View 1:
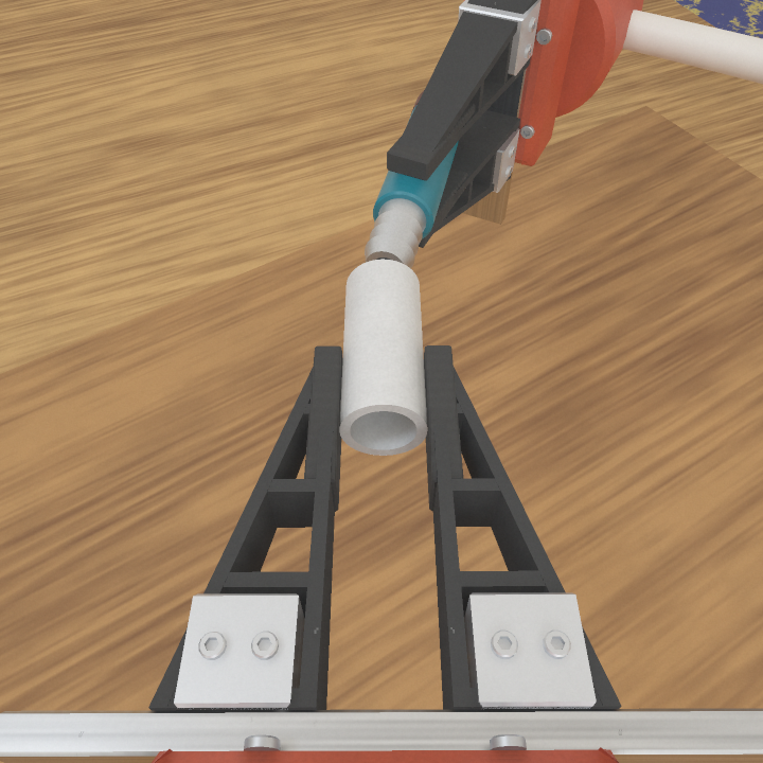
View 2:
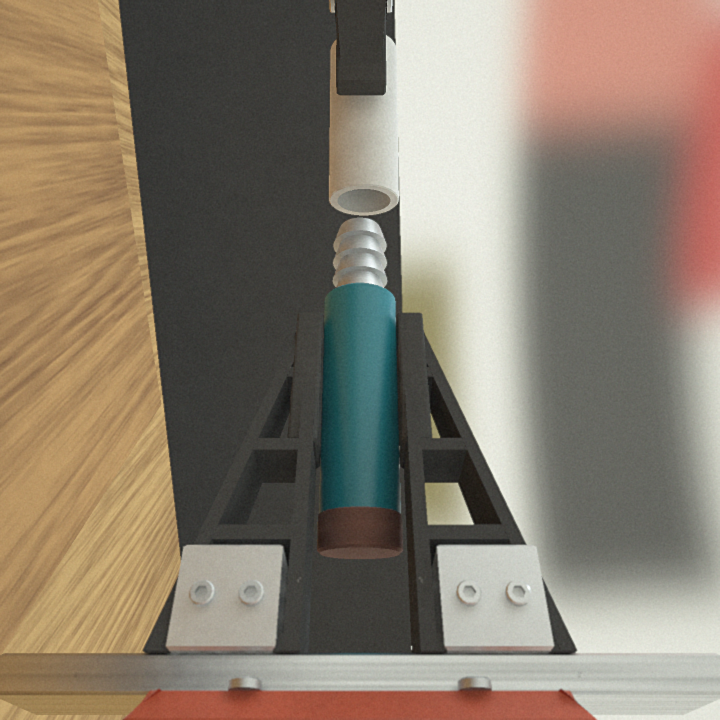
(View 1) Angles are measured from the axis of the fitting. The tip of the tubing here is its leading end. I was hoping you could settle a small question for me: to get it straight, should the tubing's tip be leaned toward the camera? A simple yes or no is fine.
Yes
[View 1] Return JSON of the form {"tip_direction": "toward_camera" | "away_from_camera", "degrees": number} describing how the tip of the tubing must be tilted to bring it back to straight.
{"tip_direction": "toward_camera", "degrees": 3.5}
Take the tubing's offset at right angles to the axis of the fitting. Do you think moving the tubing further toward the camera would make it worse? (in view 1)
Yes
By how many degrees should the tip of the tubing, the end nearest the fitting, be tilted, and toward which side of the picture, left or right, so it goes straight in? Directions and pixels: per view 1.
13.2° to the right
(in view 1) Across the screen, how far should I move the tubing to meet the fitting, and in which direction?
1 mm to the left
